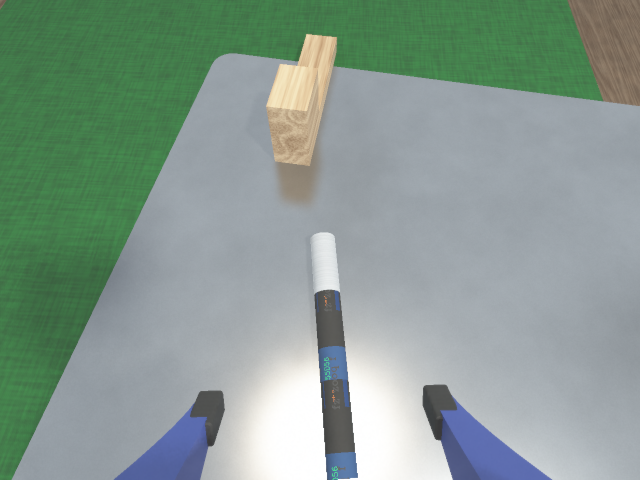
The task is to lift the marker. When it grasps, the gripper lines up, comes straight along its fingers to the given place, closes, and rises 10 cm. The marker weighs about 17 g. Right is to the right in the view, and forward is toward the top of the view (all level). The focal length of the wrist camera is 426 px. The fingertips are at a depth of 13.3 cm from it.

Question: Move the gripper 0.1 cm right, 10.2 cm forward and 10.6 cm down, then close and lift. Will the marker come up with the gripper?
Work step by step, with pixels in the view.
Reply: Open fingertips: (276, 258) and (372, 256)
Their height above the table: 1.0 cm
Way in: clear.
The fingers overlap it by 1.2 cm from their tips.
Width at the pads: 1.5 cm
Once gripped, the pads press on it head-on.
Weight: about 17 g
Center of mass: (331, 341)
The pads can hold that.
Answer: Yes.

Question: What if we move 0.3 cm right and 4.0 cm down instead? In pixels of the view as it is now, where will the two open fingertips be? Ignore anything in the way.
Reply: (252, 415) and (409, 411)
